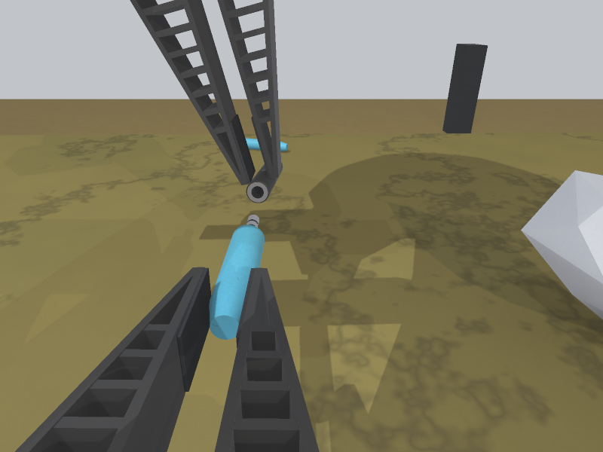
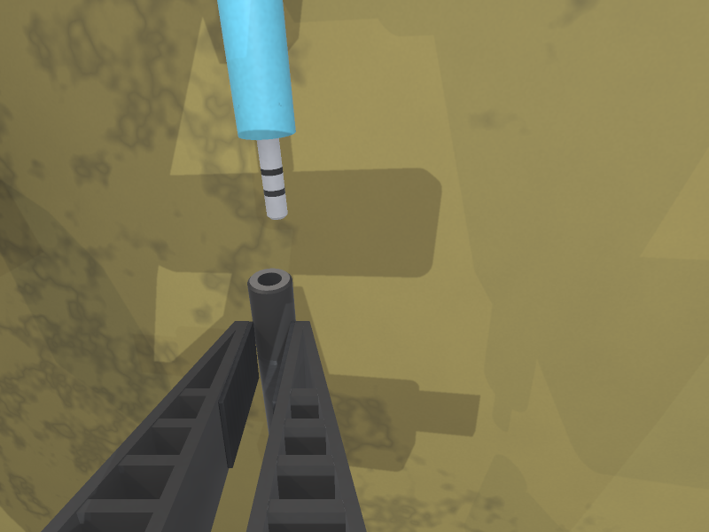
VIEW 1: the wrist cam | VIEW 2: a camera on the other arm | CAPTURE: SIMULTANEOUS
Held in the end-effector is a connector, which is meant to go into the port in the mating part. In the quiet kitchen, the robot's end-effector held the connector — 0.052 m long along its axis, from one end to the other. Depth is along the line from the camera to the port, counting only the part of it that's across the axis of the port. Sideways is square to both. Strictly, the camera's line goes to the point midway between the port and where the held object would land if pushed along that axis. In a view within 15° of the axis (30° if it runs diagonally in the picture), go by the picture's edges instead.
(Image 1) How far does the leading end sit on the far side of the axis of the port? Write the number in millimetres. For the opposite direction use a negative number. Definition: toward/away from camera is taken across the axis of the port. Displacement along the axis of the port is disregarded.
5.2
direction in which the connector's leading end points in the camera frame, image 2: [0.05, 0.89, 0.45]
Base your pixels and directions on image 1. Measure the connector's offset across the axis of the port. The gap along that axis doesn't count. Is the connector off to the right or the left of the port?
It's off to the right.
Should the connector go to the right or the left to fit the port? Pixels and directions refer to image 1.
It should go to the left.
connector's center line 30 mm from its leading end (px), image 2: (252, 19)
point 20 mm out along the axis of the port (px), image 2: (257, 166)
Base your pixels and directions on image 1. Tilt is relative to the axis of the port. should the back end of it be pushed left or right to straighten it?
left
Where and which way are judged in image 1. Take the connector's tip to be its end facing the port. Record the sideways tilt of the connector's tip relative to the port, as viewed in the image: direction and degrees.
Left, 6°
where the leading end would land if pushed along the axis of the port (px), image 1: (258, 210)
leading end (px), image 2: (277, 217)
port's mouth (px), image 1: (257, 192)
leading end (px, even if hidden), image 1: (253, 219)
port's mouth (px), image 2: (269, 279)
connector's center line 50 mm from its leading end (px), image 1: (226, 320)
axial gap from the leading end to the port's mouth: 8.7 mm
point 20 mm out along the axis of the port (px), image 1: (245, 211)
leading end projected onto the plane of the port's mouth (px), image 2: (281, 260)
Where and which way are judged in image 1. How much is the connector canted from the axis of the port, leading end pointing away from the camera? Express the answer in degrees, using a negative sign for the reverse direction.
-2
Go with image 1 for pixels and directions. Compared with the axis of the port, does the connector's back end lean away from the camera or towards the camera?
away
